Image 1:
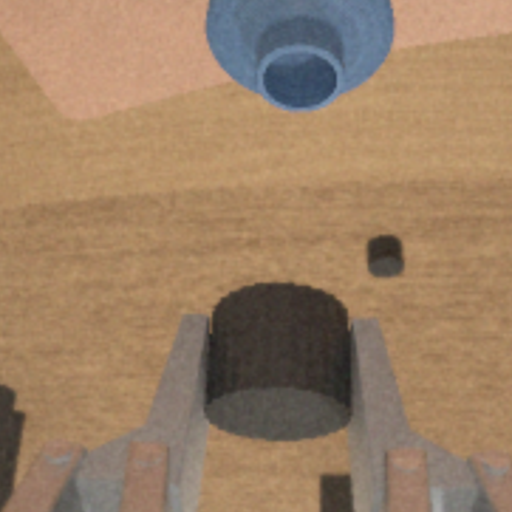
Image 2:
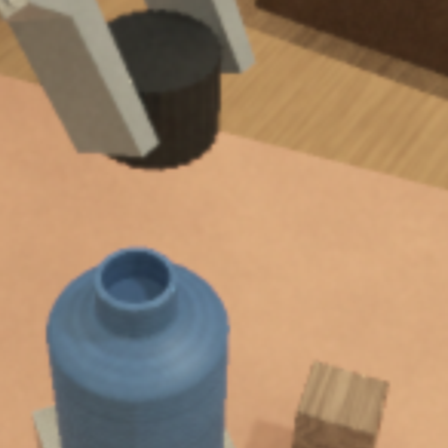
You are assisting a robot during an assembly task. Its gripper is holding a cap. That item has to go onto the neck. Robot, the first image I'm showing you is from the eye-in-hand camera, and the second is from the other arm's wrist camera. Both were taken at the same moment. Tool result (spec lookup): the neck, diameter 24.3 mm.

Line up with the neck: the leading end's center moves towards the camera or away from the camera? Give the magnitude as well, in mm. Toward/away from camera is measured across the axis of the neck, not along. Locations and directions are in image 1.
towards, 12 mm
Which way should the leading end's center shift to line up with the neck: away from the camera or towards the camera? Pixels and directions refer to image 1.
towards
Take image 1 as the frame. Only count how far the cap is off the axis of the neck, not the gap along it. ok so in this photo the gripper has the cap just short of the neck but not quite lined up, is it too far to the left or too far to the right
too far to the left
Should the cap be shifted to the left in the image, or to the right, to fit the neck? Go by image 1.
It should be shifted to the right.
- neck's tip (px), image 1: [300, 80]
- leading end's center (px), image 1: [280, 318]
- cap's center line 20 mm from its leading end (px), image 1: [278, 401]
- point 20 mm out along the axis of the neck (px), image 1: [300, 131]
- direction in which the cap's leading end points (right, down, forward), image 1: [0.02, -0.88, 0.47]
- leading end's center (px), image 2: [155, 126]
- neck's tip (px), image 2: [135, 276]
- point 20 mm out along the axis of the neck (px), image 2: [133, 229]
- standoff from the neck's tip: 67 mm
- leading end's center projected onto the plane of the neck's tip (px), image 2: [159, 304]
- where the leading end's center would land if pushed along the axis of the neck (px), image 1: [285, 112]
